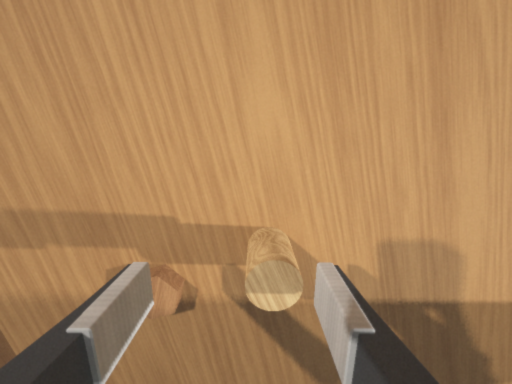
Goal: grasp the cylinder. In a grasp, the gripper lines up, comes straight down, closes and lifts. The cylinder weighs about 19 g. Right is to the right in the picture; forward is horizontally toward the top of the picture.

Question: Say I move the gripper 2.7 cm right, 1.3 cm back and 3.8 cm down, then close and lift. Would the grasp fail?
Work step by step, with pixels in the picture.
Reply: Open fingertips: [221, 264] and [339, 264]
Their height above the table: 1.3 cm
Way in: clear.
The fingers overlap it by 3.0 cm from their tips.
Width at the pads: 3.0 cm
Once gripped, the pads press on it head-on.
Weight: about 19 g
Center of mass: [271, 263], 0.7 cm horizontally from the middle of where it's gripped
The pads can hold that.
Answer: No.
